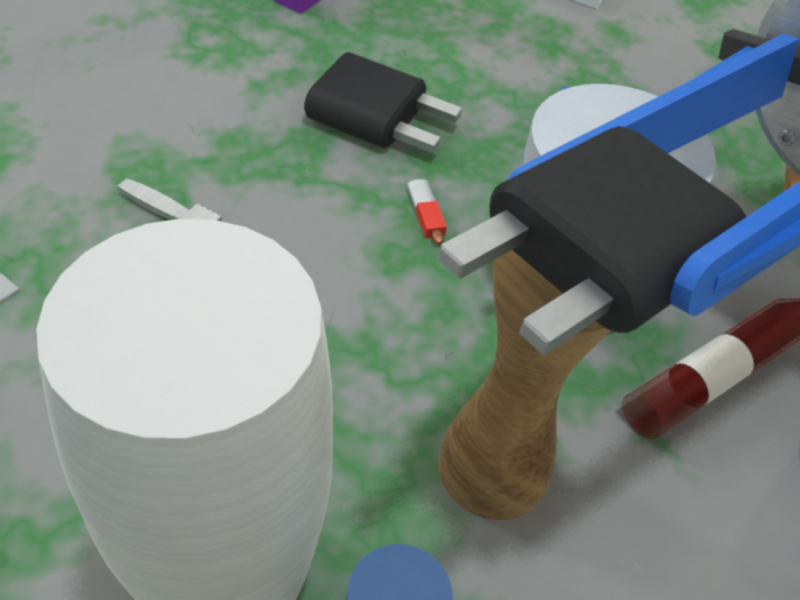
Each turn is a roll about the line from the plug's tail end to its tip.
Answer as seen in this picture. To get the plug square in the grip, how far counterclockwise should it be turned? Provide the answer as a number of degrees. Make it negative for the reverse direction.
13
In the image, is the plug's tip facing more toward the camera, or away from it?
toward
